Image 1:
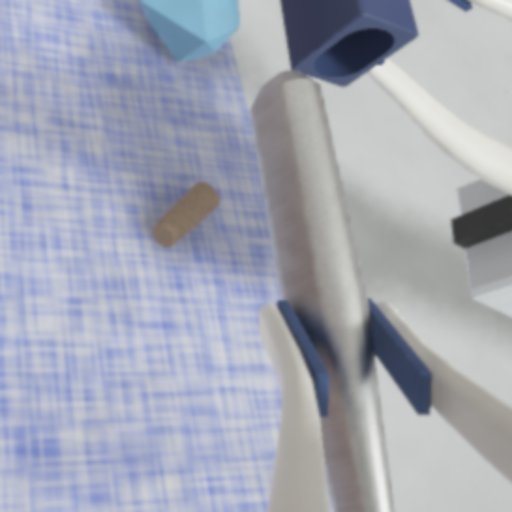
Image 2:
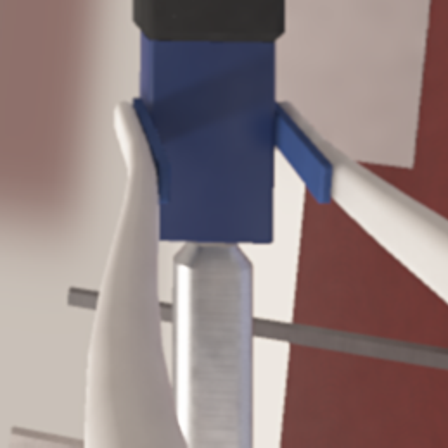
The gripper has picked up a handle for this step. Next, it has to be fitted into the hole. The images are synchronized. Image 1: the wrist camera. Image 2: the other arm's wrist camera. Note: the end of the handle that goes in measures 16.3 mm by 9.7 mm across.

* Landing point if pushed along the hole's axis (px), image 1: [275, 45]
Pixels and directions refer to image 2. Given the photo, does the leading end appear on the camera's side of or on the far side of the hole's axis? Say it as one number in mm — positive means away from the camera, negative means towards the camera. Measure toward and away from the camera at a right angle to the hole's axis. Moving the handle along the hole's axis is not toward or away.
+17
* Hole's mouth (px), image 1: [353, 53]
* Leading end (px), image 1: [281, 82]
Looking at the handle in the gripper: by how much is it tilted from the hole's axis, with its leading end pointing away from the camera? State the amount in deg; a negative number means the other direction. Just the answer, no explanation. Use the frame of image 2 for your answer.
+3
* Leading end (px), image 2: [212, 241]
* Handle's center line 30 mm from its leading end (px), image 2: [212, 388]
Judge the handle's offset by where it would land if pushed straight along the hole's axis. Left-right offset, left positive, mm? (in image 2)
-2 mm
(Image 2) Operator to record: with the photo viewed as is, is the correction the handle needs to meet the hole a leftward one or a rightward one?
Leftward
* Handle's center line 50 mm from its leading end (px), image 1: [330, 336]
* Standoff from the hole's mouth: 9 mm
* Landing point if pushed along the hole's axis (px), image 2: [212, 198]
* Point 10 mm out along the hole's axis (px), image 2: [201, 279]
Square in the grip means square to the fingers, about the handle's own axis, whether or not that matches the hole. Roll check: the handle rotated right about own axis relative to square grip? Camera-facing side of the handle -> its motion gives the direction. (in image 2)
Yes
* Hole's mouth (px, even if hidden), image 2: [202, 226]
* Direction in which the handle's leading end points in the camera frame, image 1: [-0.06, -0.86, 0.51]
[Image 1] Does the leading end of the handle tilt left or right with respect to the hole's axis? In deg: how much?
Left, 2°
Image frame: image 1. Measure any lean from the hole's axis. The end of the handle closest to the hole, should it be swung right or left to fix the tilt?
It should be swung right.
